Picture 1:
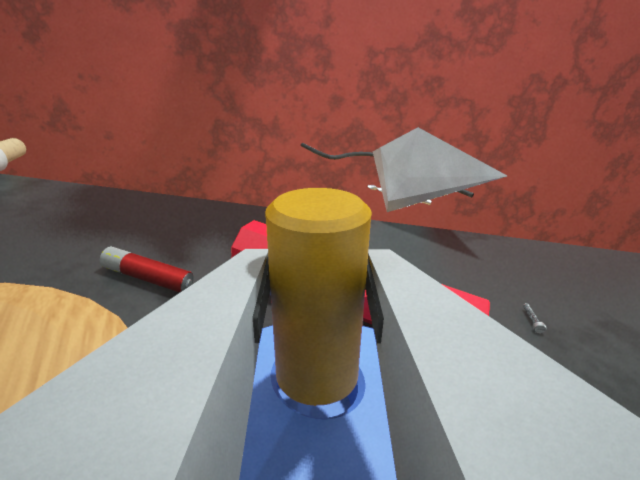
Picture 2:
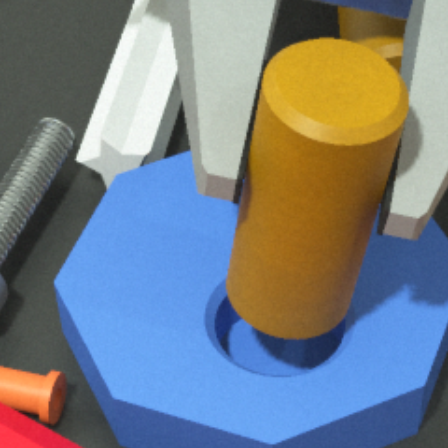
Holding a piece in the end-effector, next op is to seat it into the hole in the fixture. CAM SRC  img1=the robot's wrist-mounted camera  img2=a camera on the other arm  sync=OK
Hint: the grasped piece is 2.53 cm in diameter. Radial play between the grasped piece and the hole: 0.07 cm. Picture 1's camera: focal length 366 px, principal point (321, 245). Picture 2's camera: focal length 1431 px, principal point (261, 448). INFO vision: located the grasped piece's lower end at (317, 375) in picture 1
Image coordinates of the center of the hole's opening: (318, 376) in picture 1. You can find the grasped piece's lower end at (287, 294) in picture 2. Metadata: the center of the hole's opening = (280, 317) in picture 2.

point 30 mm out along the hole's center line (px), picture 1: (334, 302)
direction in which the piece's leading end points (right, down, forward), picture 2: [-0.14, 0.54, 0.83]
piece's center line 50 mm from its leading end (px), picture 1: (318, 229)
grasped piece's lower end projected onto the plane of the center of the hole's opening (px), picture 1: (315, 383)
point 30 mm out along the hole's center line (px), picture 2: (281, 212)
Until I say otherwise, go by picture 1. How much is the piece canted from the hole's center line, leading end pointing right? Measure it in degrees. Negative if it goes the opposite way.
8
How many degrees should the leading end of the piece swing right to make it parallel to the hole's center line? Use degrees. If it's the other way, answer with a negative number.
-8
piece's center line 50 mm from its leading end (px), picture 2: (330, 112)
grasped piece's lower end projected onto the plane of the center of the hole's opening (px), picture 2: (286, 306)
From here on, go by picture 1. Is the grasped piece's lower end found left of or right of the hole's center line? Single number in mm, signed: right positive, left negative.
-0.5
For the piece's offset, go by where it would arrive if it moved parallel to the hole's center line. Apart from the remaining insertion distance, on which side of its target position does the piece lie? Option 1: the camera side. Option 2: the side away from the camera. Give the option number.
1
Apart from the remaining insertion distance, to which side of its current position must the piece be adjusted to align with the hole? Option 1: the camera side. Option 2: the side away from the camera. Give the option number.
2
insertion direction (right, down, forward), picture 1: [-0.15, 0.87, 0.46]
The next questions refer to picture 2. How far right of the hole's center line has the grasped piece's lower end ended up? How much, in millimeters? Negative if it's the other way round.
1.4
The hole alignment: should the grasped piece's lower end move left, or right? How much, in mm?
left, 1.4 mm
